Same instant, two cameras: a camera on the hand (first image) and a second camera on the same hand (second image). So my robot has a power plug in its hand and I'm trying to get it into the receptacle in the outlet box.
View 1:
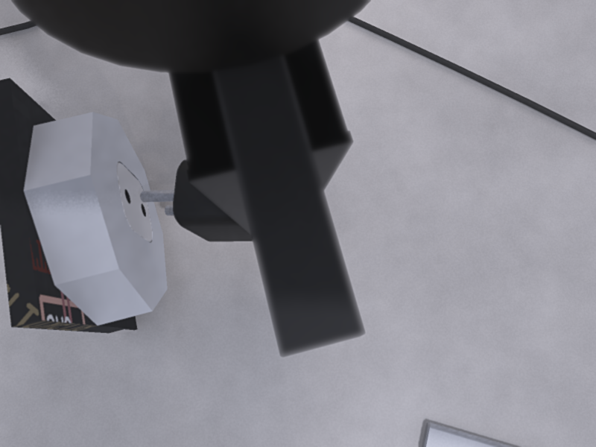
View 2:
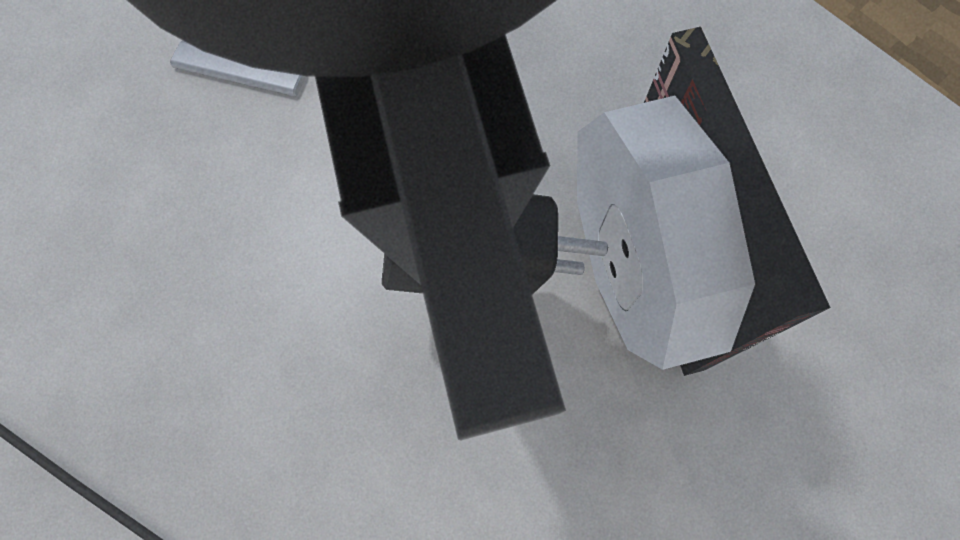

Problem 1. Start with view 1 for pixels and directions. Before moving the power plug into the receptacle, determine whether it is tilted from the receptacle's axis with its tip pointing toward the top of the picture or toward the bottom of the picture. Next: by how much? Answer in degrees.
Up, 11.0°
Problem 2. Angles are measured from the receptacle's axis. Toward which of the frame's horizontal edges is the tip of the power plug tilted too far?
Toward the top edge
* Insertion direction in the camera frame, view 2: [0.97, -0.24, 0.07]
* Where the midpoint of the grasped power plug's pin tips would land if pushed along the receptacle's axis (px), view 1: (136, 208)
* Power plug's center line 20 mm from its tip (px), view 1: (201, 202)
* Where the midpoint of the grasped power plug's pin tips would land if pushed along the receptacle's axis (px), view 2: (616, 253)
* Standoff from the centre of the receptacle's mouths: 7.4 mm
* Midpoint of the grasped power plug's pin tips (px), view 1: (155, 203)
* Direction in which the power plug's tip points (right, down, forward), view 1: [-0.97, 0.01, 0.23]
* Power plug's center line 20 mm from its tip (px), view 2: (531, 252)
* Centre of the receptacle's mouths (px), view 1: (136, 203)
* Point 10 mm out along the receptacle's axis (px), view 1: (160, 197)
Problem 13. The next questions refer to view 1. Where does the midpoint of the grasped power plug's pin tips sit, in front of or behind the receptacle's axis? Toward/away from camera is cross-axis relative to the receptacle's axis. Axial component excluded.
In front
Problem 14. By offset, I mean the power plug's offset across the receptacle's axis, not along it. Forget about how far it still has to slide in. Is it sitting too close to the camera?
Yes
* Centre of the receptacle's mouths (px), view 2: (618, 259)
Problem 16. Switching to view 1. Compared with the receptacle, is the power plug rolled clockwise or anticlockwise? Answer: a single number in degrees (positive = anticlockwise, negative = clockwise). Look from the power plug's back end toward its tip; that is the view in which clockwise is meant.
-2.2
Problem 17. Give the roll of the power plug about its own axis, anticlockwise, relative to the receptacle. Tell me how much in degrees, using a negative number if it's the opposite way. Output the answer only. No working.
-2.2
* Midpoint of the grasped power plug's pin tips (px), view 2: (593, 259)
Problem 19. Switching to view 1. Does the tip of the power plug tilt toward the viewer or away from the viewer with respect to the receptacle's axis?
Away
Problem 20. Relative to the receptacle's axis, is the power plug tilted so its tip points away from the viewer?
Yes
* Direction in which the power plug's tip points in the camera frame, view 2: [0.98, 0.11, 0.18]
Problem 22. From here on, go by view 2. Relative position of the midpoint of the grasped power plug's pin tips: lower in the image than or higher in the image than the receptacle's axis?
Higher
